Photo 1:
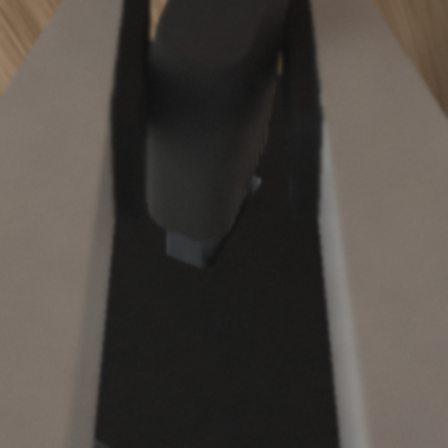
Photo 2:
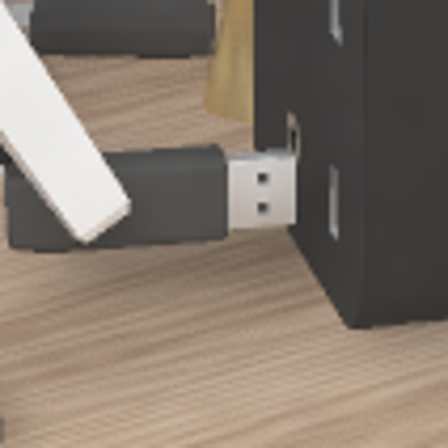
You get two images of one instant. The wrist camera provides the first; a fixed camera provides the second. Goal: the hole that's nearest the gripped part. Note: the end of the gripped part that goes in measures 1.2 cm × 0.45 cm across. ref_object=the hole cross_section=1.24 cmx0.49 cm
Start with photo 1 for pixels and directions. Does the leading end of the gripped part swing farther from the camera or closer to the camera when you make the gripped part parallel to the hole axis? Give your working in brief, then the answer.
Leading end at (204, 214)
30 mm back along its center line: (213, 93)
If it were straight, that would be at (200, 85)
The difference has a component of 8.6 px closer to the camera
At about 9.41 px/mm, that's 8.6 / 9.41 = 0.9 mm
Its back end leans asin(0.9 / 30) = 2° that way, so its leading end points farther from the camera
=> closer
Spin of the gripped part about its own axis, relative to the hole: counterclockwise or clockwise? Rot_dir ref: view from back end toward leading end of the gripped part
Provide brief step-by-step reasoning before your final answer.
Across its leading end, its midline runs from (185, 207) to (223, 221)
Matched to the hole, that would run from (186, 205) to (222, 223)
So it's rolled about 7° counterclockwise
=> counterclockwise
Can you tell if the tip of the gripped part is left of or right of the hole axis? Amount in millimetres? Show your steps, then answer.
Leading end at (204, 214), hole at (219, 213)
Gap along the axis ≈ 7.0 mm
Pushed straight in, it lands at (205, 239)
Its miss has a component of 14.2 px left
Scale that way ≈ 8.61 px/mm
Offset = 14.2 / 8.61 = 1.6 mm
=> 1.6 mm left
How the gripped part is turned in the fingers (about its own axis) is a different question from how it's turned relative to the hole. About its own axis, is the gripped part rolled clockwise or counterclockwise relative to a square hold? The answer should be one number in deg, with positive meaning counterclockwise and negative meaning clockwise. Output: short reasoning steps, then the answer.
Across its leading end, its midline runs from (185, 207) to (223, 221)
Square in the fingers, that would run from (184, 214) to (224, 214)
So it's rolled about 21° clockwise
=> -21
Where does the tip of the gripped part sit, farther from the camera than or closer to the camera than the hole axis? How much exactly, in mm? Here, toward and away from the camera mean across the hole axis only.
3.1 mm closer
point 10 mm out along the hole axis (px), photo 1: (218, 176)
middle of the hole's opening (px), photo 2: (334, 202)
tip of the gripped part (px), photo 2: (294, 186)
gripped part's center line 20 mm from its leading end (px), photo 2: (176, 195)
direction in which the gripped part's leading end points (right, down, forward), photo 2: [0.99, -0.09, 0.14]
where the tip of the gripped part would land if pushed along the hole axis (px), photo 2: (334, 182)
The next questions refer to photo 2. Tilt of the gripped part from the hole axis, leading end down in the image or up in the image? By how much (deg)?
2° down
